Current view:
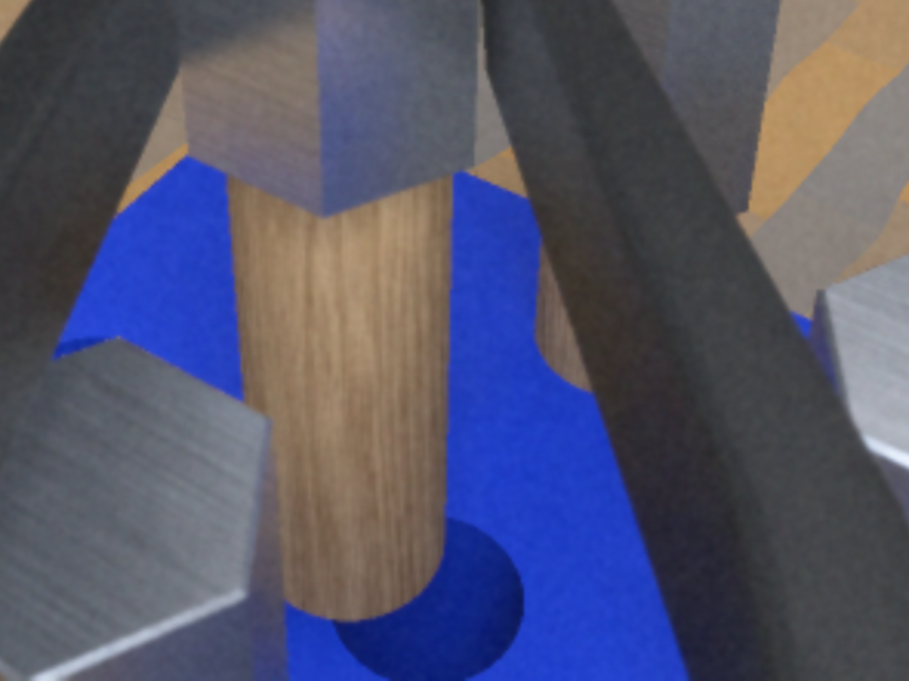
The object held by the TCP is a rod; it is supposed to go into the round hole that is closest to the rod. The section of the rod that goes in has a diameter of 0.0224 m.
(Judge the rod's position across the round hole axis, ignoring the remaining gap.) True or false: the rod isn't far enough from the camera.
False
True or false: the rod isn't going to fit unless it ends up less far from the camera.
True
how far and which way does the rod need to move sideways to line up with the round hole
8.9 mm right
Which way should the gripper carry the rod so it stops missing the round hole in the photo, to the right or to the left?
It should carry it to the right.
